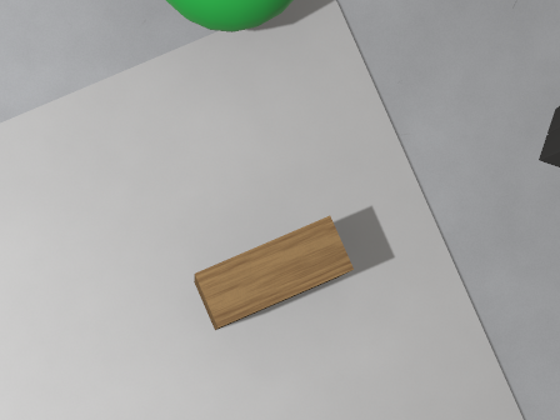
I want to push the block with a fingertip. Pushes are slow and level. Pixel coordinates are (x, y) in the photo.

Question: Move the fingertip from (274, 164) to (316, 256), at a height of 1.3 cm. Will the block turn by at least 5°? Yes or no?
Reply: Yes
